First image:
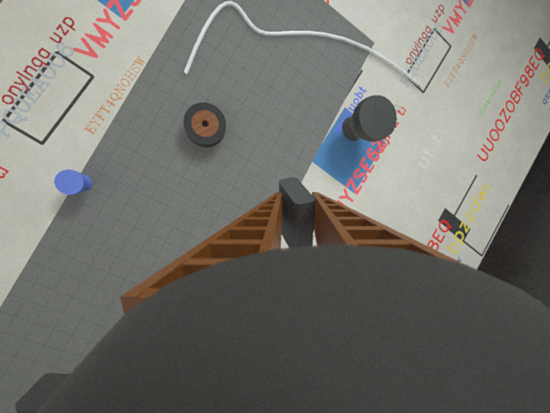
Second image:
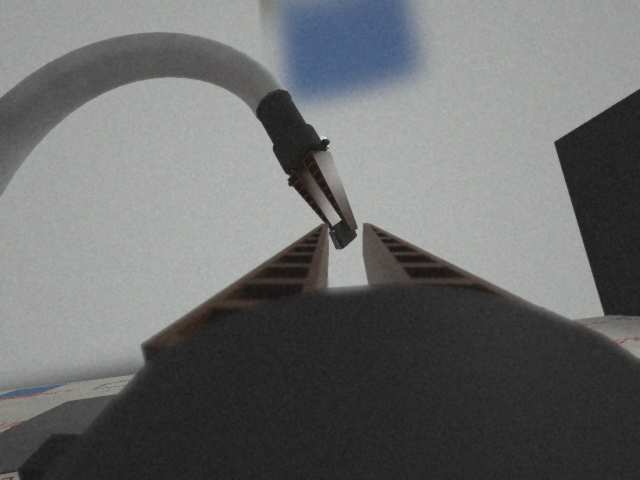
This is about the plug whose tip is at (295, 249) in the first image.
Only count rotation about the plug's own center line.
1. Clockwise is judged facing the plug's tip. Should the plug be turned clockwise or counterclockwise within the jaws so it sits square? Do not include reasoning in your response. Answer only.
Counterclockwise

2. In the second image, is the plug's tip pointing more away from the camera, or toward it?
Toward
